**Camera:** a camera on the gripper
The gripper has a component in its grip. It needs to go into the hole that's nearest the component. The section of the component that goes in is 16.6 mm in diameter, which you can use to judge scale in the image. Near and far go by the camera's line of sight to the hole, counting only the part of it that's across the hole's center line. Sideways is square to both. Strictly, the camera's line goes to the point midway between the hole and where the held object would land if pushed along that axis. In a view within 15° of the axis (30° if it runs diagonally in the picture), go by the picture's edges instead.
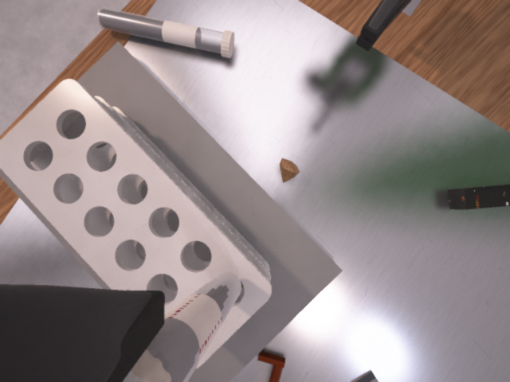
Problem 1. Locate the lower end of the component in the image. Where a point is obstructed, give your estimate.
(227, 286)
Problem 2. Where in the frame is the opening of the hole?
(228, 291)
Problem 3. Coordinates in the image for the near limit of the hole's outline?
(234, 276)
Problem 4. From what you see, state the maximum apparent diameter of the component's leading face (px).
28
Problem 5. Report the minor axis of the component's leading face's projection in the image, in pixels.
26
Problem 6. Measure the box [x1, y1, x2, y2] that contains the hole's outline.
[212, 275, 244, 307]
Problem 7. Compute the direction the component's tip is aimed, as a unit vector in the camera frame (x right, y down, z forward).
[0.08, 0.13, 0.99]
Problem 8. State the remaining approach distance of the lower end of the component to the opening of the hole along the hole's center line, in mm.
10.4 mm
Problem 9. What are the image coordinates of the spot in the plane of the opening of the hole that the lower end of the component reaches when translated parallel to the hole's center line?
(229, 281)
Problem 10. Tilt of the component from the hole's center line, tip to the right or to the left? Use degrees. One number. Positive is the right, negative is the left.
5
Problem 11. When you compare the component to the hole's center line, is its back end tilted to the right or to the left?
left
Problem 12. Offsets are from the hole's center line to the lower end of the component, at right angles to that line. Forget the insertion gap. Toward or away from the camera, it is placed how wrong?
Too much toward the camera
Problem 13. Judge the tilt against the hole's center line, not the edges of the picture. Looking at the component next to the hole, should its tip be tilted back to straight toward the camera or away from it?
Its tip should be tilted back toward the camera.
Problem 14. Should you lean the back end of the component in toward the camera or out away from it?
away
